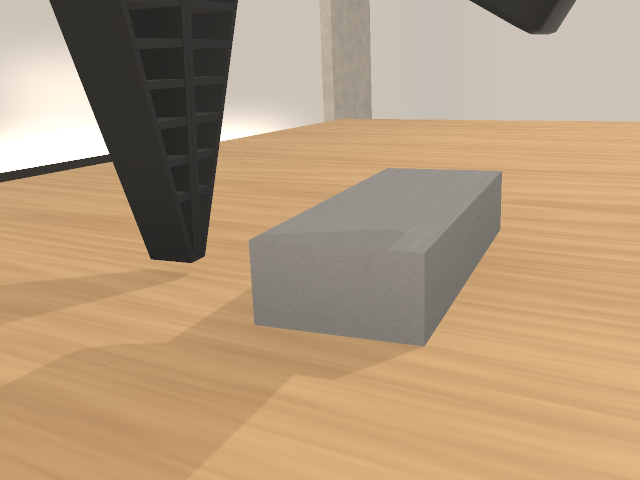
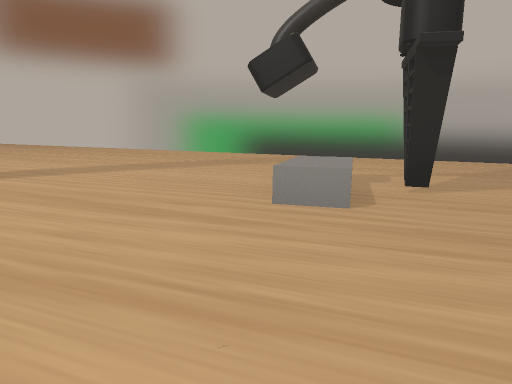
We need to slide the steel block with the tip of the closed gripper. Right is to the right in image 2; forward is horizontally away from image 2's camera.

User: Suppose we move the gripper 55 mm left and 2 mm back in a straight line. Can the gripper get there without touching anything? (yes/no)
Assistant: no
